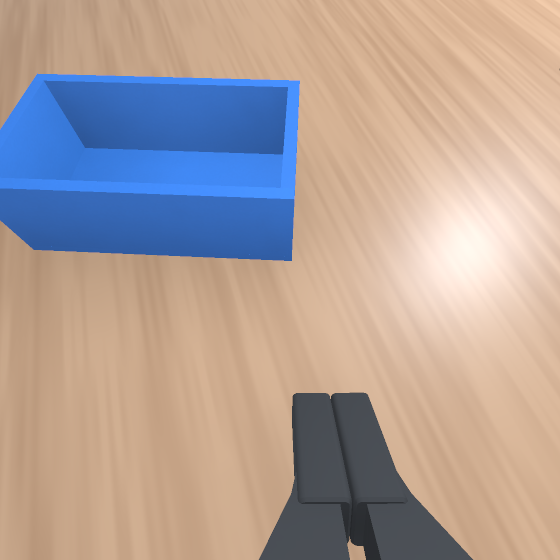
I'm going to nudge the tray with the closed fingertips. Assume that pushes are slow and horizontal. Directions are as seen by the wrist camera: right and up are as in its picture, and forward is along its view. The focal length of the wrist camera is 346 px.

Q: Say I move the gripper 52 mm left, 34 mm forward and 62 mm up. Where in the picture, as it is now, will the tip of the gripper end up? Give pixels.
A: (168, 198)

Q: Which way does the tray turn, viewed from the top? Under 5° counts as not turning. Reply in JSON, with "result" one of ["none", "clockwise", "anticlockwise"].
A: {"result": "none"}

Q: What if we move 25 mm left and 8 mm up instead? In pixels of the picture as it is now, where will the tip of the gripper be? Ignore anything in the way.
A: (232, 378)

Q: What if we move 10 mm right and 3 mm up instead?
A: (368, 400)

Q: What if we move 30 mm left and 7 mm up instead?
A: (209, 382)

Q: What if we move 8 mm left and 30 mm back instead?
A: (306, 479)

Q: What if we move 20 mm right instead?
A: (409, 411)
